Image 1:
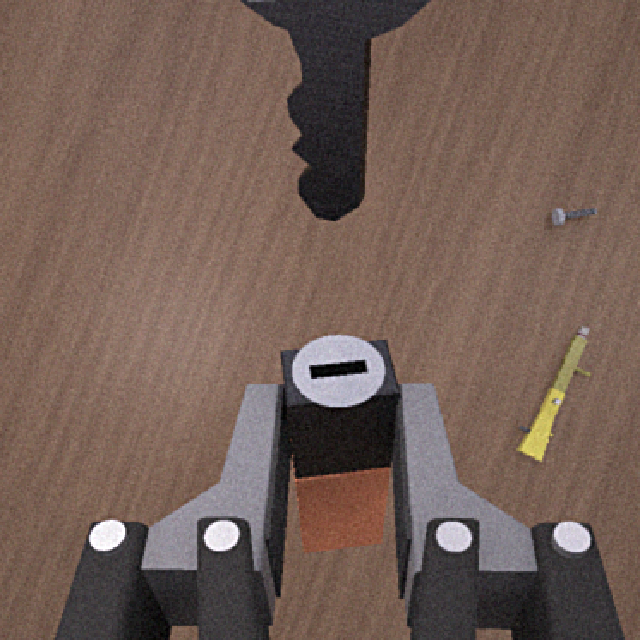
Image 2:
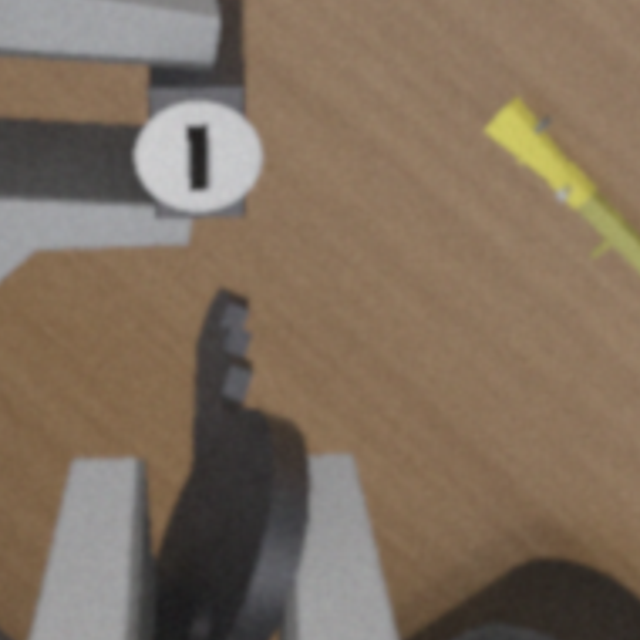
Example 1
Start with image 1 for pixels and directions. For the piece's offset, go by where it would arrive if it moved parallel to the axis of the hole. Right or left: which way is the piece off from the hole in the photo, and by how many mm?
Left, 1 mm
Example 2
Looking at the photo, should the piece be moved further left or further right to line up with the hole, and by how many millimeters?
Further right, 1 mm
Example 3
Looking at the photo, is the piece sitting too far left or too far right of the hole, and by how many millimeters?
Too far left, 1 mm
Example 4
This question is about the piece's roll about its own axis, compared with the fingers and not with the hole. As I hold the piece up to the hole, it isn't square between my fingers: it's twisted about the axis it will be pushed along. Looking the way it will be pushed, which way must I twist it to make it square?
Counterclockwise
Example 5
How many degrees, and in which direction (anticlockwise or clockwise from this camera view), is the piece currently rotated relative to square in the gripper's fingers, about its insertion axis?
27°, clockwise
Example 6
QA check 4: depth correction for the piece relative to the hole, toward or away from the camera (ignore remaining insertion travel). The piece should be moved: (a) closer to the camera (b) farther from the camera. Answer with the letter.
a
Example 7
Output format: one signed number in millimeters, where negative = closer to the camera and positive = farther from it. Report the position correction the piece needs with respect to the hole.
-3
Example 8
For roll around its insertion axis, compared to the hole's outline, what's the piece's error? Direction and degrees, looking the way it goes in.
Clockwise 27°
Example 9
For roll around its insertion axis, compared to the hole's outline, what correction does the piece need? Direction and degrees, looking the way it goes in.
Counterclockwise 27°
